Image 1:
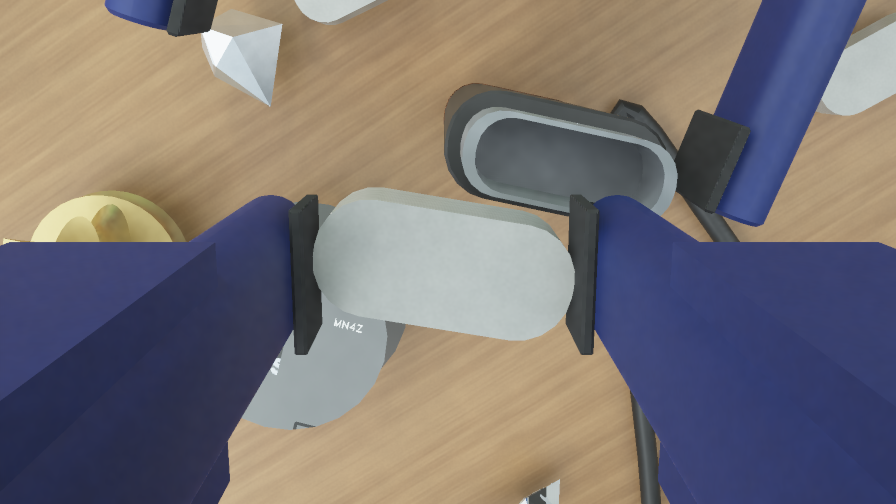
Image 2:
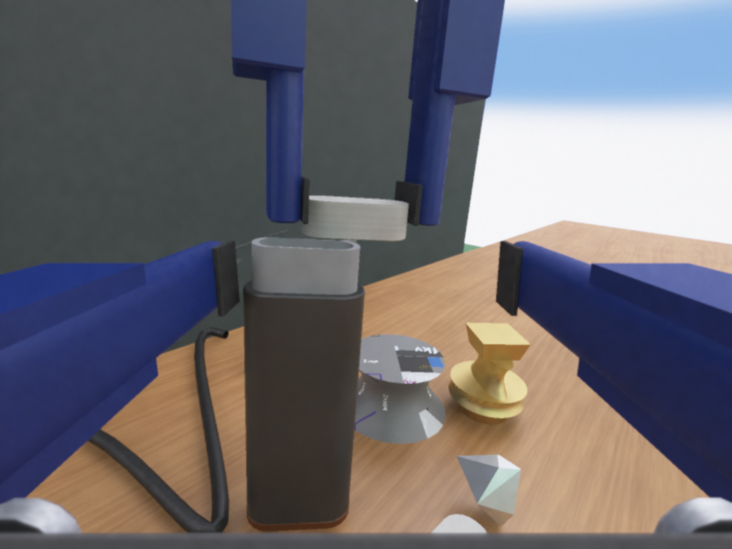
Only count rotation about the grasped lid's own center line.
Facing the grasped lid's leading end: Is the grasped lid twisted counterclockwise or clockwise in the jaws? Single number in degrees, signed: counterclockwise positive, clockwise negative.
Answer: 10
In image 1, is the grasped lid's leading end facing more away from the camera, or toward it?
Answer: away
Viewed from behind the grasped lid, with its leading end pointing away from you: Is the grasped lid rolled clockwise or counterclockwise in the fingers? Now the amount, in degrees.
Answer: 10° clockwise
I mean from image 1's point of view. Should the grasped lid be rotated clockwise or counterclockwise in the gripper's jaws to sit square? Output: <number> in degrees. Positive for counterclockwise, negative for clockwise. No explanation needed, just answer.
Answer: 10
